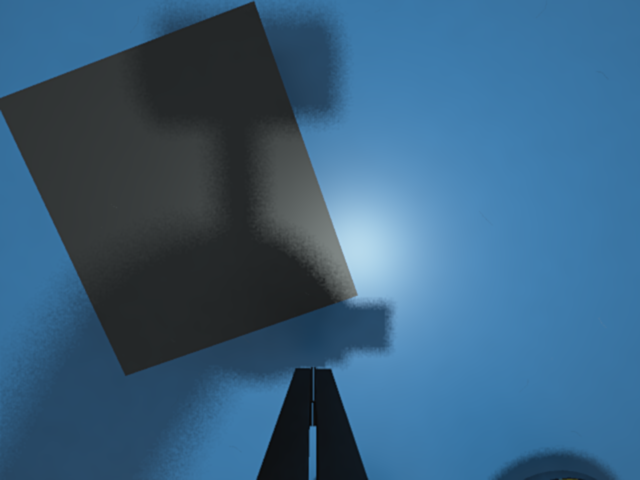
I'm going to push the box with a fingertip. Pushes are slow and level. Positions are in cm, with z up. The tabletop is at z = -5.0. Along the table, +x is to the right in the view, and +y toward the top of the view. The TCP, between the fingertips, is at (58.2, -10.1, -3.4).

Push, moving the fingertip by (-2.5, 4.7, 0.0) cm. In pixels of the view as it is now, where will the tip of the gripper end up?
(254, 275)

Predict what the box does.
It slides along with almost no turn.
